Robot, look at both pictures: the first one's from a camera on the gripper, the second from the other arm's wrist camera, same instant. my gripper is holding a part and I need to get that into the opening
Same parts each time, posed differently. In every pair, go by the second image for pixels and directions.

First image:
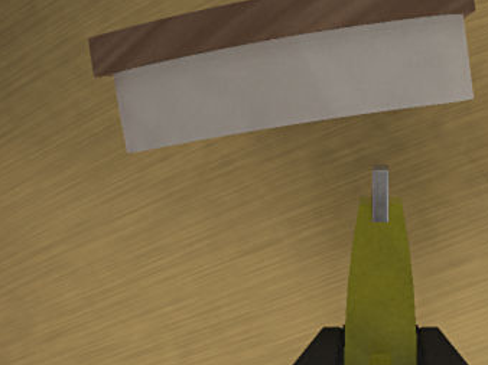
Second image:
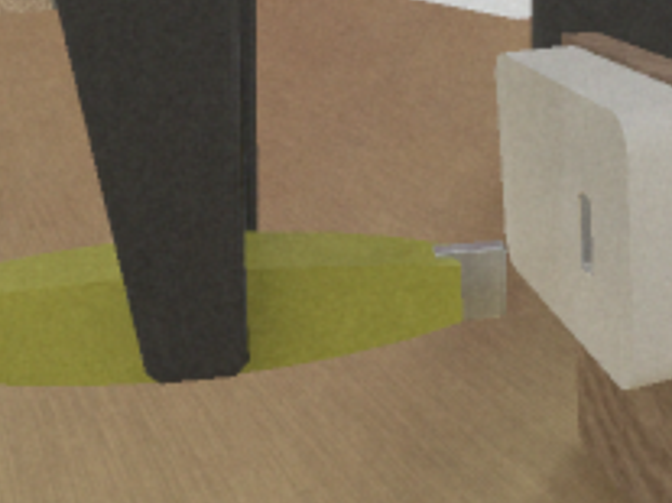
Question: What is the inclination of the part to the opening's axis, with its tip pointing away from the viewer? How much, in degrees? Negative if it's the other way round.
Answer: -6

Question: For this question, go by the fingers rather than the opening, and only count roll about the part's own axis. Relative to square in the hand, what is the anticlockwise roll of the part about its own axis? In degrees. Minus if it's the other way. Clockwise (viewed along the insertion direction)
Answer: 0
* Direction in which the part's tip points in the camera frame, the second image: [0.97, -0.06, 0.23]
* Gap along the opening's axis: 12 mm

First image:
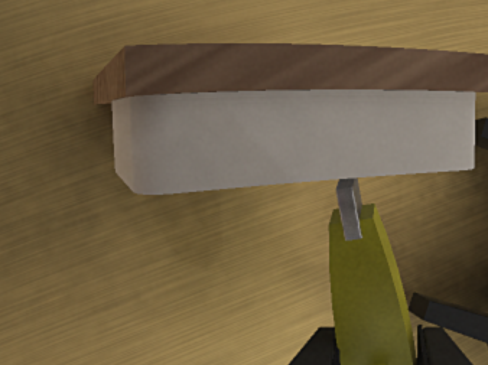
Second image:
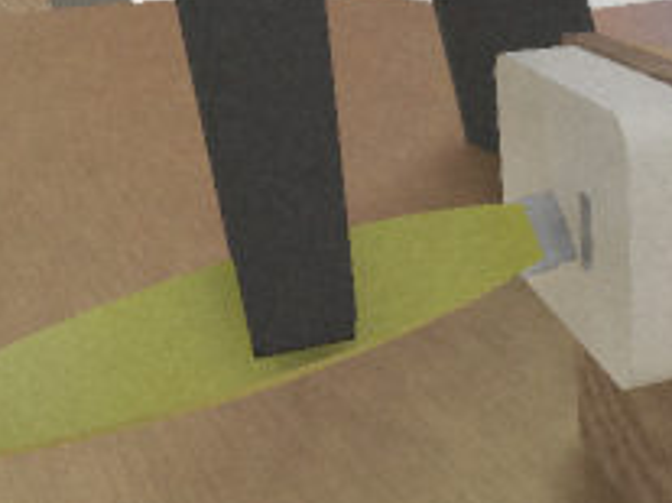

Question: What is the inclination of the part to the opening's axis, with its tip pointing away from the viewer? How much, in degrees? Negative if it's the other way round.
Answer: 10

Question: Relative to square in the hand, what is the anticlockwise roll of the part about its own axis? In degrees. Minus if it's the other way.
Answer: 2
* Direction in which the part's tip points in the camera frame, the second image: [0.83, -0.24, 0.51]
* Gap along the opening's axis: 3 mm
